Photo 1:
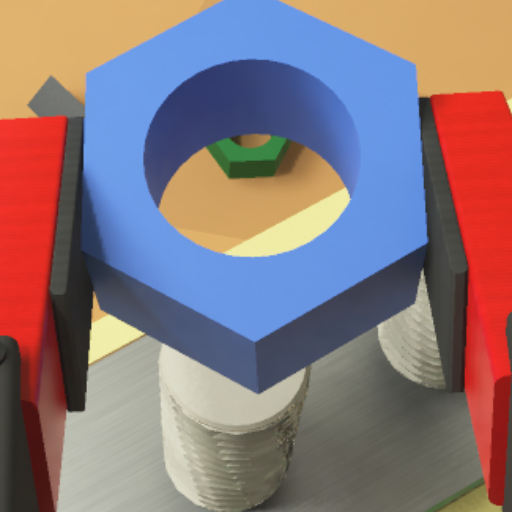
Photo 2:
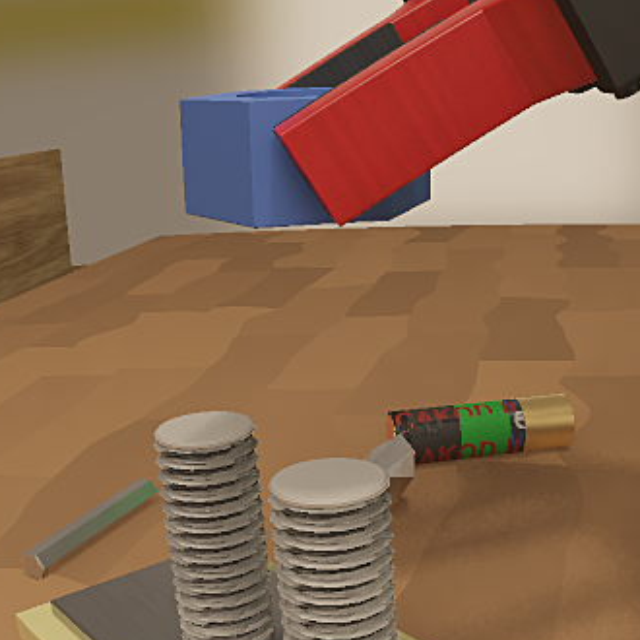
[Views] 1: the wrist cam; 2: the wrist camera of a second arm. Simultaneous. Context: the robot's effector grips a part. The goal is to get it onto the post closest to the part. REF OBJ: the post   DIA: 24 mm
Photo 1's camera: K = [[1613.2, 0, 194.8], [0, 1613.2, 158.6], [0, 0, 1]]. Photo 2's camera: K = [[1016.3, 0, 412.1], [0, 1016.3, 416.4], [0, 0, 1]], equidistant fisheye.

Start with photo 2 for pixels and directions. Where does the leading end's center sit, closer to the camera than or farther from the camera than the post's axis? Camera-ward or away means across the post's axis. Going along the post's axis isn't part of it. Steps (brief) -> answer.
Photo 2: leading end at (309, 206), post at (328, 477)
Photo 1: leading end at (255, 223), post at (235, 356)
Let g be the gap along the axis, d the offset away from photo 2's camera, and s the offset to the right in photo 2
s ≈ -0.1 mm
In photo 2 it looks 48.4 mm out along the axis: 0.93 g + 0.36 d = 48.4
In photo 1 it looks 0.9 mm across the axis (right is positive): 1.0 d = 0.9
Solving: g = 51.7 mm, d = 0.9 mm
So: Farther

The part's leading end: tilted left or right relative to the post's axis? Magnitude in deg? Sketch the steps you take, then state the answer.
Leading end at (309, 206)
20 mm back along its center line: (306, 95)
If it were straight, that would be at (303, 95)
The difference has a component of 2.9 px right
At about 5.69 px/mm, that's 2.9 / 5.69 = 0.5 mm
Its rear end leans asin(0.5 / 20) = 1° that way, so its leading end points left
So: 1° left

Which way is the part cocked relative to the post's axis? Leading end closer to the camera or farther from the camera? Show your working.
If it were straight, the part would be seen about 84° from end-on
It's seen about 81° from end-on
Its rear end leans 84 - 81 = 3° closer to the camera, so its leading end points farther from the camera
So: Farther
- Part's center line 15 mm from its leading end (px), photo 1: (252, 174)
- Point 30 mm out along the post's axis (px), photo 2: (317, 324)
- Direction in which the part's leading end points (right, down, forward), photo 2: [0.01, 0.93, 0.36]
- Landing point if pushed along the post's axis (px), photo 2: (327, 476)
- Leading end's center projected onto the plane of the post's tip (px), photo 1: (241, 356)
